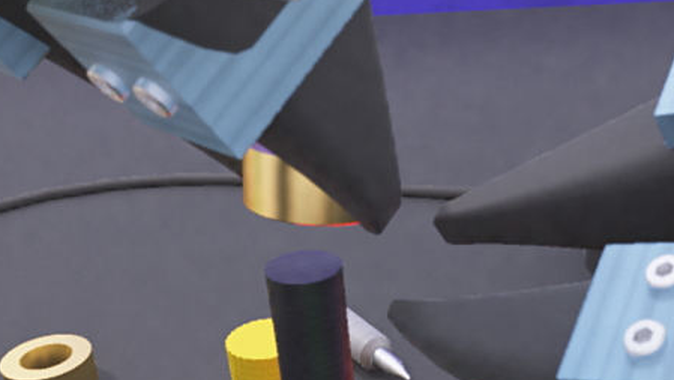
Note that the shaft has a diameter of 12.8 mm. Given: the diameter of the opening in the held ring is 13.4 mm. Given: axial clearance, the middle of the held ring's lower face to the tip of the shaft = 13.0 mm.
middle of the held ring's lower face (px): (317,202)
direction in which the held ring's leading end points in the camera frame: [-0.08, 0.91, 0.41]
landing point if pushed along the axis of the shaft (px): (326,278)
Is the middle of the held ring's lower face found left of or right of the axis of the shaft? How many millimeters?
right, 3.4 mm
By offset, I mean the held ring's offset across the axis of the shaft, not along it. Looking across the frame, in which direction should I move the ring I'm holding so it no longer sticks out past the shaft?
To the left.
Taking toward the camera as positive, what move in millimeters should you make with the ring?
-5.4 mm
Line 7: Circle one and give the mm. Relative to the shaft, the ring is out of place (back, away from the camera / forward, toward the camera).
Forward, toward the camera, 5.4 mm
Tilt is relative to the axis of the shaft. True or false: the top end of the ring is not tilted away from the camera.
False
